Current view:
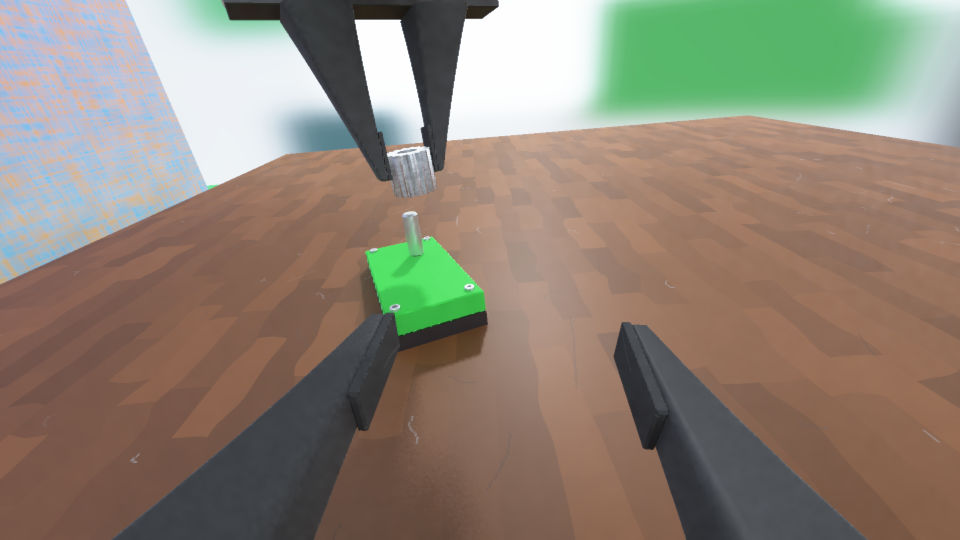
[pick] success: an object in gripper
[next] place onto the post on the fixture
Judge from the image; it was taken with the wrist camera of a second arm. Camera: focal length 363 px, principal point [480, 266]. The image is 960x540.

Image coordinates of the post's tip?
[409, 213]
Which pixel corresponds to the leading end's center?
[415, 191]
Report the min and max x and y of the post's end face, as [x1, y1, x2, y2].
[403, 211, 414, 214]
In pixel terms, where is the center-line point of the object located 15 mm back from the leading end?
[410, 164]
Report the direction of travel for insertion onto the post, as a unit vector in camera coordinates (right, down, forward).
[0.10, 0.91, 0.40]
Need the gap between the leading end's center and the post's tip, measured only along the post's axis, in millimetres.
14 mm
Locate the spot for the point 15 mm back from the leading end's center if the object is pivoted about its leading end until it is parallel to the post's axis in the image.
[411, 164]
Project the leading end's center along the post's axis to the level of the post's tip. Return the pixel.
[420, 215]
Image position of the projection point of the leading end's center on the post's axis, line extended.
[404, 189]
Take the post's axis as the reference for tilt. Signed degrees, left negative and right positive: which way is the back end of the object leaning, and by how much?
-3°
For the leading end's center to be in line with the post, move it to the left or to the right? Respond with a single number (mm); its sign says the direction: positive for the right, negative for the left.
-6
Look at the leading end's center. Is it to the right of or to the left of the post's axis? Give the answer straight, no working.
right
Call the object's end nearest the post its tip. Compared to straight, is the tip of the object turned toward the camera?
No
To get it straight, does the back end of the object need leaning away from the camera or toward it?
Away from the camera
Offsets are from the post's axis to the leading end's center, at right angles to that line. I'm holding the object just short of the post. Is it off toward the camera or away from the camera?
It's off toward the camera.
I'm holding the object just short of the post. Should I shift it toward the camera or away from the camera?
I should shift it away from the camera.
